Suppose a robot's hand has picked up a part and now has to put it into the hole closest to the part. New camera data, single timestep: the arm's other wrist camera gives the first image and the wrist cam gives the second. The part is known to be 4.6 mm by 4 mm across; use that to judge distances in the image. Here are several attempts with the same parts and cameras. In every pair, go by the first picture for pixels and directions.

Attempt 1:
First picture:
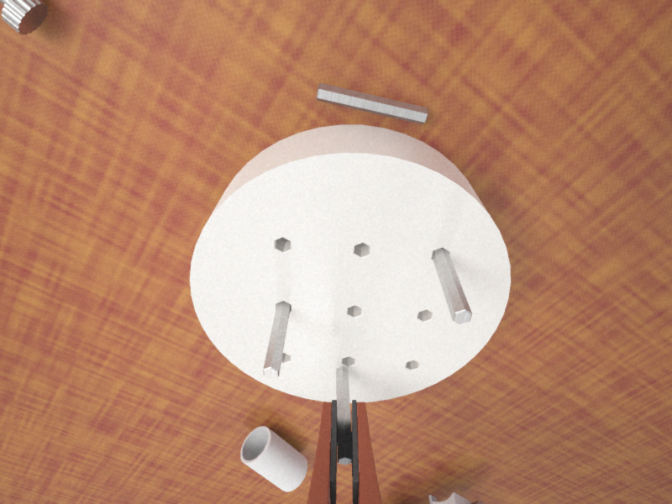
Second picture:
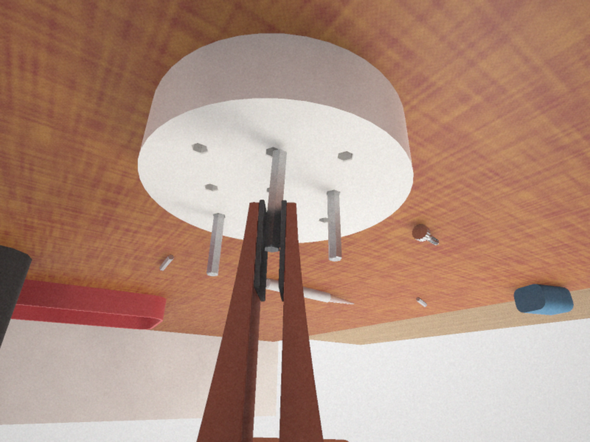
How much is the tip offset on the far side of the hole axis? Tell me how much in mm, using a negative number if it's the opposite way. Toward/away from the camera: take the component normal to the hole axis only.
+2.1
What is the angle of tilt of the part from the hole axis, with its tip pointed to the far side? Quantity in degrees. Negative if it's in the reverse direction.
-2
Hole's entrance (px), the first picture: (348, 362)

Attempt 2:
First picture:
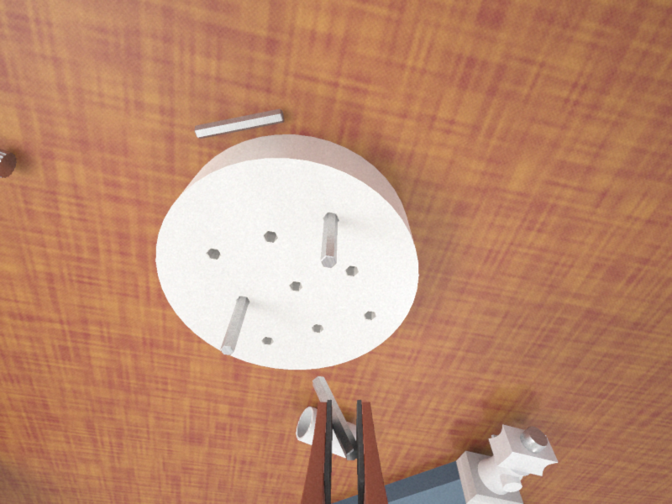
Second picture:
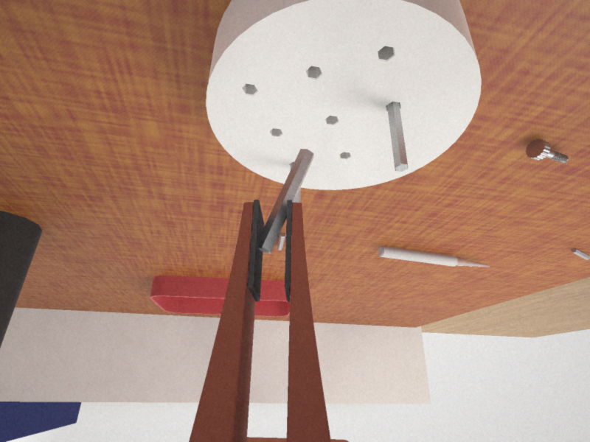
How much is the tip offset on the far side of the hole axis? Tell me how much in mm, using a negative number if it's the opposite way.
-3.1
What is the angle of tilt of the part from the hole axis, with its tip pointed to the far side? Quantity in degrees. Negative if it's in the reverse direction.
+10
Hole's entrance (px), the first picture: (317, 329)
